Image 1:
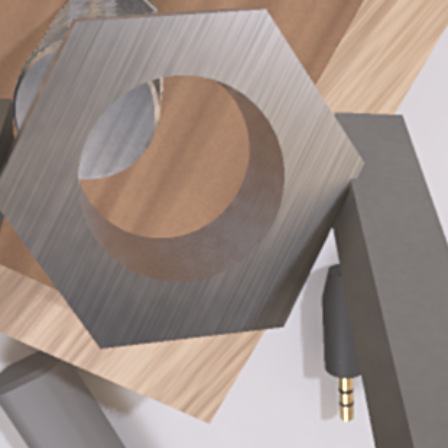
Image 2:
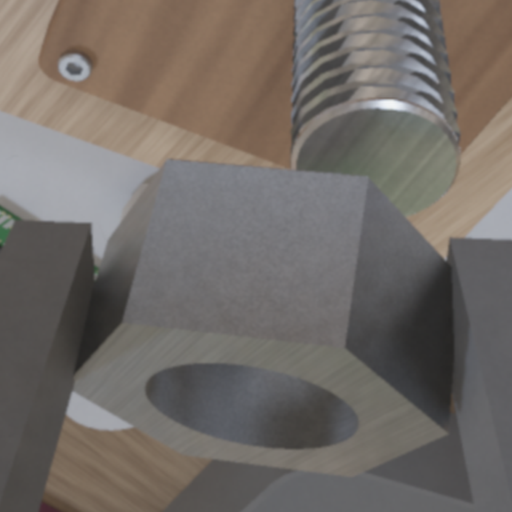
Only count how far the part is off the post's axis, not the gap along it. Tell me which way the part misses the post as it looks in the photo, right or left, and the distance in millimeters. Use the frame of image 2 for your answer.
Left, 10 millimeters

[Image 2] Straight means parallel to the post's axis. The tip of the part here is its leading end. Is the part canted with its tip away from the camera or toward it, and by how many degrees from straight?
Tip toward the camera, 11°

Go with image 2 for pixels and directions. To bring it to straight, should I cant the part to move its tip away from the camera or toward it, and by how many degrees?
Tip away from the camera, 11°

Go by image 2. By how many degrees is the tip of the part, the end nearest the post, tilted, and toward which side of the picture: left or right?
8° to the right

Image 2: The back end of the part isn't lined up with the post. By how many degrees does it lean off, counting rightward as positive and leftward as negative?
-8°

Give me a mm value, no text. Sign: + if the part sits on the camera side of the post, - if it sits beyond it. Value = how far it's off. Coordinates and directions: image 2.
1

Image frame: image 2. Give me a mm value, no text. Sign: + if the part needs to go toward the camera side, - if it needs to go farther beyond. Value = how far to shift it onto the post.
-1
